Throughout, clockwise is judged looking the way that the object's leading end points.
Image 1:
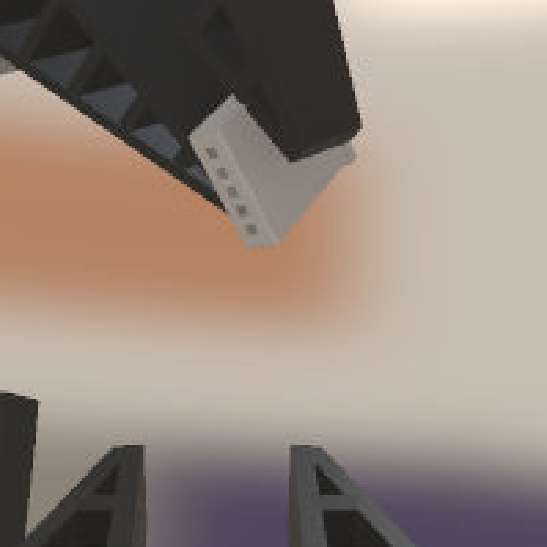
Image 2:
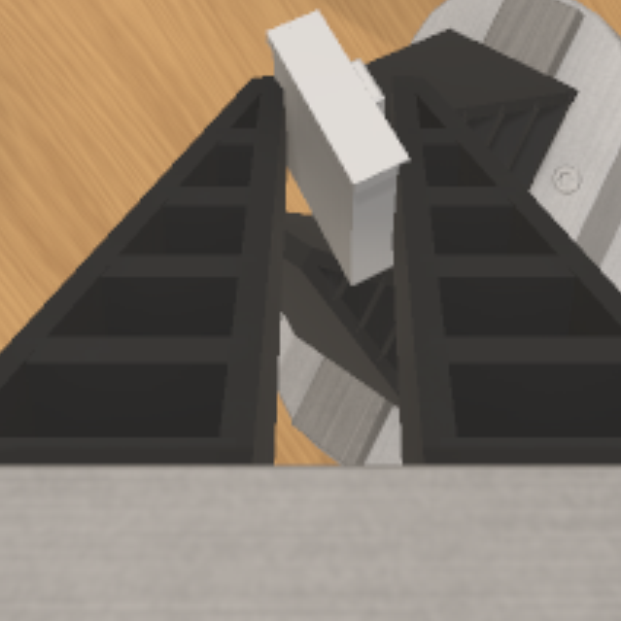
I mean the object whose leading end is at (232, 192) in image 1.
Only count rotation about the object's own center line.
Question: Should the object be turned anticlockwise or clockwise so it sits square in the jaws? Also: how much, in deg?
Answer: Clockwise, 27°

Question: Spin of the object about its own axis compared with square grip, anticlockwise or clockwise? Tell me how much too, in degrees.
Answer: Anticlockwise, 27°
